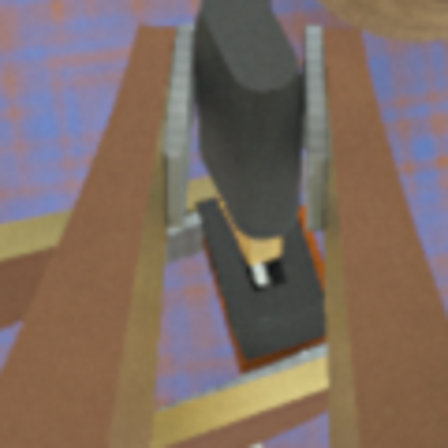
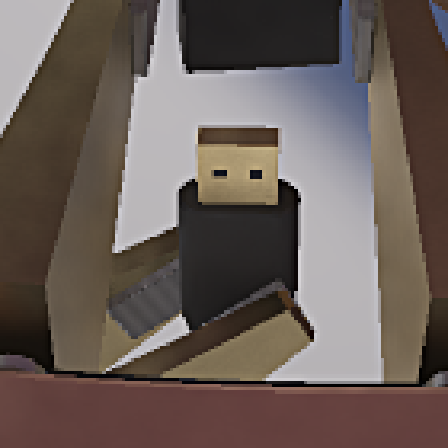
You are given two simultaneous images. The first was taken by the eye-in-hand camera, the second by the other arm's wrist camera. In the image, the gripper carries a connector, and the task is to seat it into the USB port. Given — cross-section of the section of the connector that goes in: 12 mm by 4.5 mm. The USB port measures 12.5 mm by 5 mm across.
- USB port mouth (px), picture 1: [259, 250]
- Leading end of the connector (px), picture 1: [248, 224]
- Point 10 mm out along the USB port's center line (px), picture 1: [248, 221]
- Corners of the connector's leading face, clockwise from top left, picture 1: [215, 194], [246, 183], [282, 255], [250, 267]
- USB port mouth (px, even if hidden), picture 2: [256, 47]
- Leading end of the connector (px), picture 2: [238, 135]
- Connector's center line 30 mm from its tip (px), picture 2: [238, 275]
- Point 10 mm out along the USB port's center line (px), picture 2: [256, 108]
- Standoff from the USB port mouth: 1.4 cm
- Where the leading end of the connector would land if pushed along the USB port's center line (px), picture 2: [237, 48]
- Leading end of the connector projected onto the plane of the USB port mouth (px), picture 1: [264, 266]

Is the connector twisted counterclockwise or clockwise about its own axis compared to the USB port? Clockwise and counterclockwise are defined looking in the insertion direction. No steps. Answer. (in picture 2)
Counterclockwise

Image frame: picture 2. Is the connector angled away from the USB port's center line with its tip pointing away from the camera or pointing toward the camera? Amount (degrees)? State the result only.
Toward, 9°

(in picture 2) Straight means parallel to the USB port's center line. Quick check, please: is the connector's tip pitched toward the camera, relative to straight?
Yes

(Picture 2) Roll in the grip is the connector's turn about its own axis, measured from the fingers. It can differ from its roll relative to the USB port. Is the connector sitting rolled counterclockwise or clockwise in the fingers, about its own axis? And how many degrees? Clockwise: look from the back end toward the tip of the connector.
Counterclockwise, 24°

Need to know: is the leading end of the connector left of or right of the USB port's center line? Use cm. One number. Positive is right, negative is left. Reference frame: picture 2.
-0.3

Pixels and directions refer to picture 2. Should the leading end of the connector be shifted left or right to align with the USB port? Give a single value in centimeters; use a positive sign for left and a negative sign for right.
-0.3
